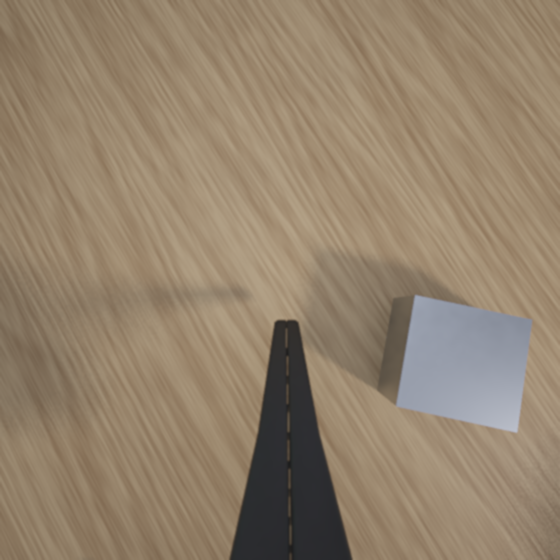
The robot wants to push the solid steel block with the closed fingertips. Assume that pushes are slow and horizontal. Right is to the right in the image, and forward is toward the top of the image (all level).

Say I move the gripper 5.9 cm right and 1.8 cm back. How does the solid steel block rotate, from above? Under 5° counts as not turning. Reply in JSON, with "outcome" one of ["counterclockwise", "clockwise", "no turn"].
{"outcome": "counterclockwise"}

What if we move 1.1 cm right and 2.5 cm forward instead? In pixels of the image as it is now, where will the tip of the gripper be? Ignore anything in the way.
(312, 262)
